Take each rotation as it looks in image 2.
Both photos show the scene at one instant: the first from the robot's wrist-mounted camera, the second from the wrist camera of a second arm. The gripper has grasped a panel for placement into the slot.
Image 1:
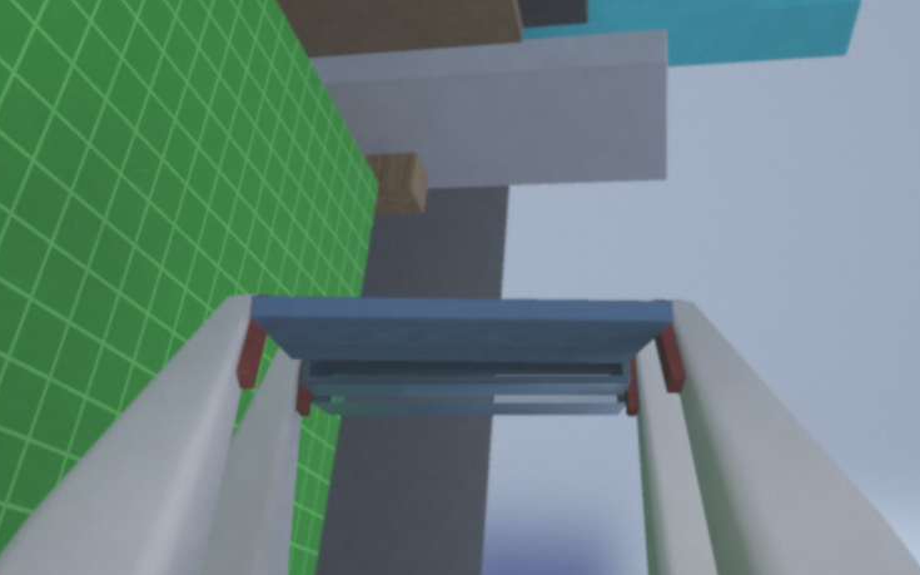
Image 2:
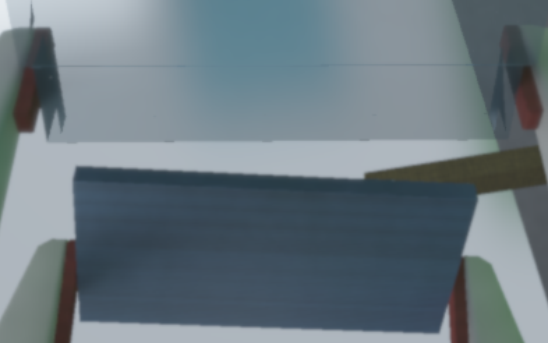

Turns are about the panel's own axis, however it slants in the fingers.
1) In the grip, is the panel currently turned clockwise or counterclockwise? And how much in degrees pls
0 degrees
